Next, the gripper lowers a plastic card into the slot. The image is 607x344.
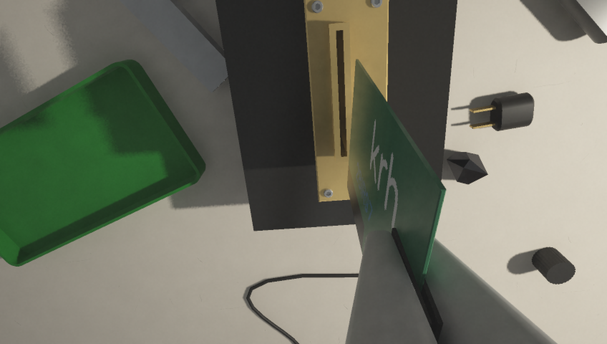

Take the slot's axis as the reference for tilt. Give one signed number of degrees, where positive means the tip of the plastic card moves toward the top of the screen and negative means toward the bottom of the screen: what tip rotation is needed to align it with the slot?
-6
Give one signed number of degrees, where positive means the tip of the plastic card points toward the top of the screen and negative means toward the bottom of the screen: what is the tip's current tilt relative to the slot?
6
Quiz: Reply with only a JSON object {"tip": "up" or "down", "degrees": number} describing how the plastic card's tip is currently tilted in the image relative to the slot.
{"tip": "up", "degrees": 6}
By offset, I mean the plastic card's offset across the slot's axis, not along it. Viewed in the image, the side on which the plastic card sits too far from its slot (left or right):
Right
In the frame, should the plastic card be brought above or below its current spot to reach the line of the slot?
Above
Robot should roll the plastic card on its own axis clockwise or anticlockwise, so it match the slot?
anticlockwise
